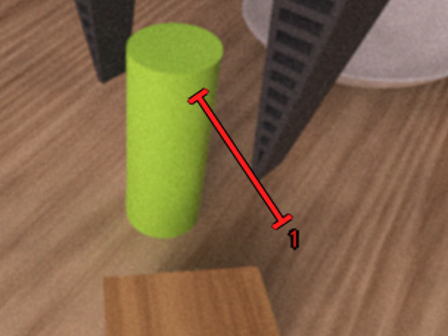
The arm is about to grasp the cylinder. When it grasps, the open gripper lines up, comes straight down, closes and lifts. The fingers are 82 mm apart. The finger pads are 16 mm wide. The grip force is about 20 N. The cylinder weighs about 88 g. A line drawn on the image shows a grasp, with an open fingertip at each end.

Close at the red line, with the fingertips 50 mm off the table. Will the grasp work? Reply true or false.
false
